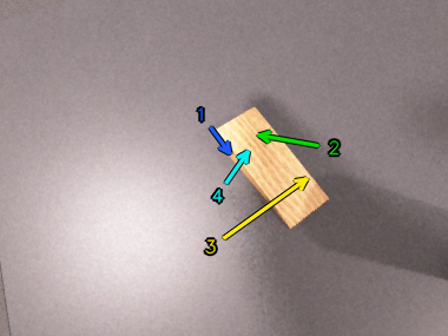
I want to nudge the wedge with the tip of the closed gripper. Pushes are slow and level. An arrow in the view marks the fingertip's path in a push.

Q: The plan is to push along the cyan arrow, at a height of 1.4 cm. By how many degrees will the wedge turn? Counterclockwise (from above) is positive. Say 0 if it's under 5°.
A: -14

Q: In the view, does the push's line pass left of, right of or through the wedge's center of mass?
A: Left of it

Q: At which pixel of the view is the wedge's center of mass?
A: (261, 155)

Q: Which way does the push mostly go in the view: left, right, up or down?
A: up

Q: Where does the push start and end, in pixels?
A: From (226, 182) to (247, 152)
